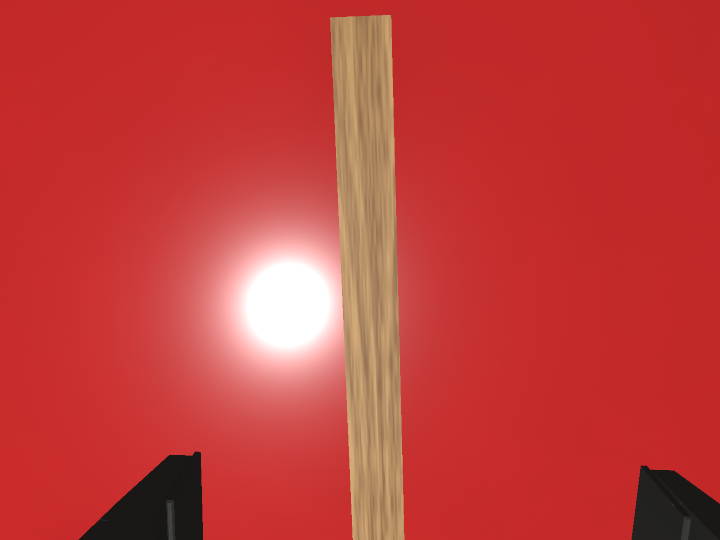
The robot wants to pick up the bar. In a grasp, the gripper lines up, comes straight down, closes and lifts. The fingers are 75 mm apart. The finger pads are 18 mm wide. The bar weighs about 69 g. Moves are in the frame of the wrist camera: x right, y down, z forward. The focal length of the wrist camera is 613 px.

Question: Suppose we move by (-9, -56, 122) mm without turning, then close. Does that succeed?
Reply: No.
